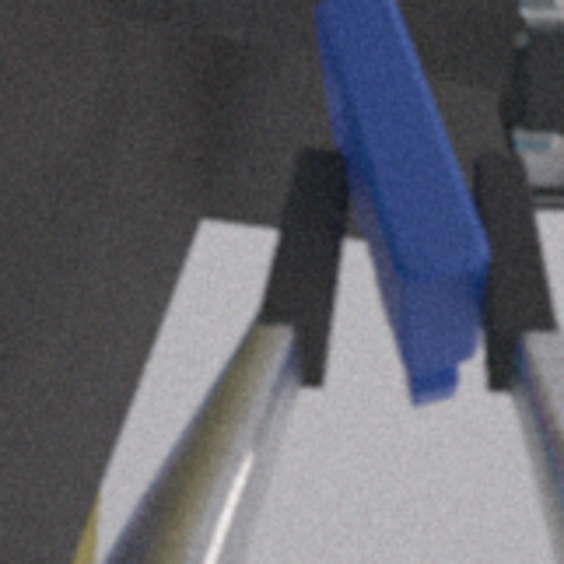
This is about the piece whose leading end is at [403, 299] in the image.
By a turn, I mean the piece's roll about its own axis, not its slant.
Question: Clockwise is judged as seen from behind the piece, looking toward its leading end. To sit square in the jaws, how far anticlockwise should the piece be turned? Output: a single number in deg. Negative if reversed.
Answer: -17
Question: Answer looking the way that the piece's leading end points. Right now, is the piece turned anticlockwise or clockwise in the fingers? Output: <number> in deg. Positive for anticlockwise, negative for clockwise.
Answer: 17
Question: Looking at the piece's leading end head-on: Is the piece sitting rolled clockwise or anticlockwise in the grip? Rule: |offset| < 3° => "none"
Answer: Clockwise
